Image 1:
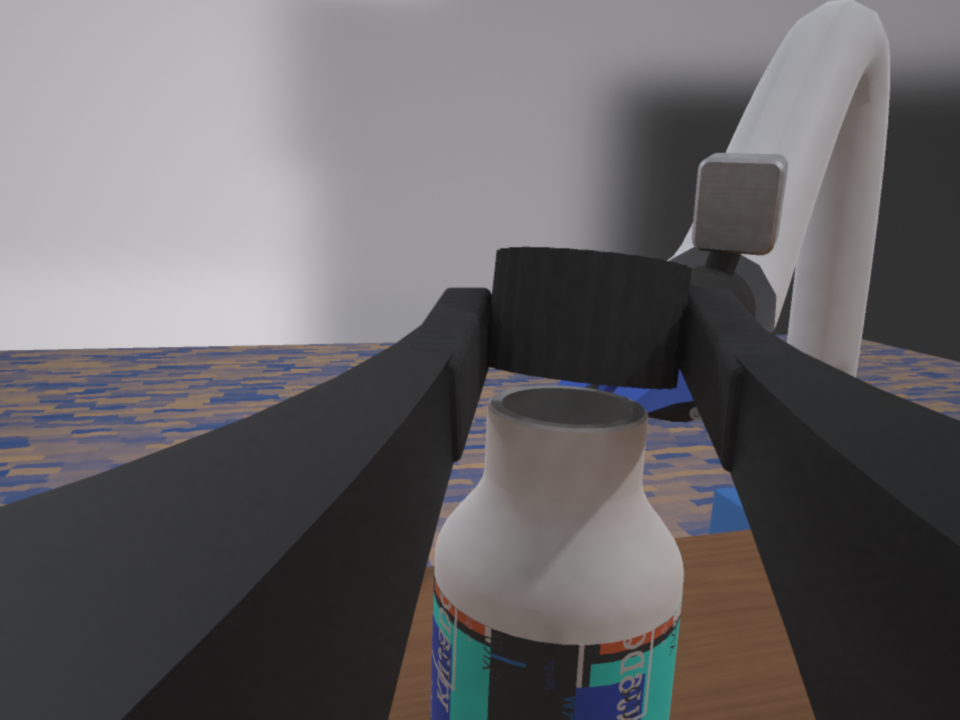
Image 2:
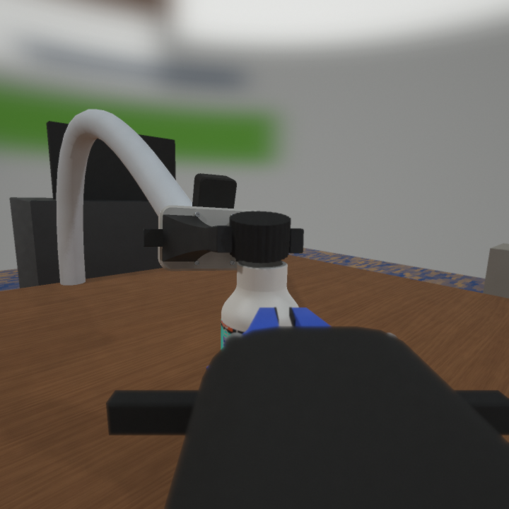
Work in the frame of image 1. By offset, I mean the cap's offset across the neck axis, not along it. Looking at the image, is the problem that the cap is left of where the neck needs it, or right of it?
It's right of it.
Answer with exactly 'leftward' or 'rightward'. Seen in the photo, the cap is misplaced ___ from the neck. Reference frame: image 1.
rightward
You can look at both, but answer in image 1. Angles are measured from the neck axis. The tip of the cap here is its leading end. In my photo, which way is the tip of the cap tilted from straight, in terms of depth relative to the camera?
Toward the camera
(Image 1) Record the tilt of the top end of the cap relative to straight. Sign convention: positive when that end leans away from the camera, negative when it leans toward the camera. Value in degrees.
9°
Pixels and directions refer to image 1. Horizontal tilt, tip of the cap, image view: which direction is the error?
Left
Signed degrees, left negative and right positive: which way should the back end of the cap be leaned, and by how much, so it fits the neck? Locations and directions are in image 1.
-3°
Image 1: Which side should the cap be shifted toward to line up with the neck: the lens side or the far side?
the far side
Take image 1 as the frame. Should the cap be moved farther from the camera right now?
Yes
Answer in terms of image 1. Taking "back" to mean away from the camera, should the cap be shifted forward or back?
back
